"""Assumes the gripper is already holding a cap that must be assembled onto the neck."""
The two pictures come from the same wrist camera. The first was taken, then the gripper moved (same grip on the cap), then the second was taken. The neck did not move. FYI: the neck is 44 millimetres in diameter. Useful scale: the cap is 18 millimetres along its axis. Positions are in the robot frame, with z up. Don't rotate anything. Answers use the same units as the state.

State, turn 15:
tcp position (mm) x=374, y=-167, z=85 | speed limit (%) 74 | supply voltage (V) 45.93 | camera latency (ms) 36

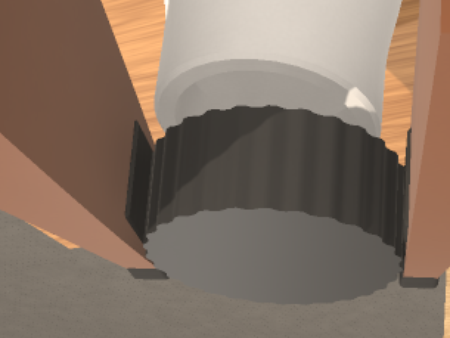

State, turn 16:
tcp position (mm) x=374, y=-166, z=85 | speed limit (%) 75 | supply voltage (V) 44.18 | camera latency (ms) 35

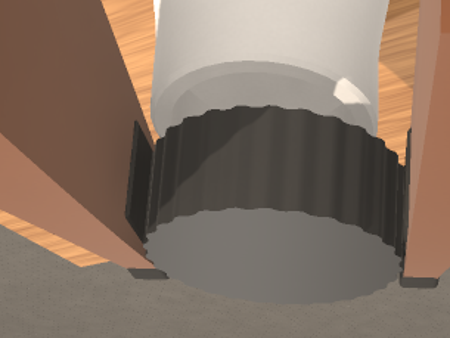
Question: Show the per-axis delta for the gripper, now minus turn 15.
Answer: x=0, y=1, z=0

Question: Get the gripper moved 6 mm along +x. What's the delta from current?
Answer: x=6, y=0, z=0
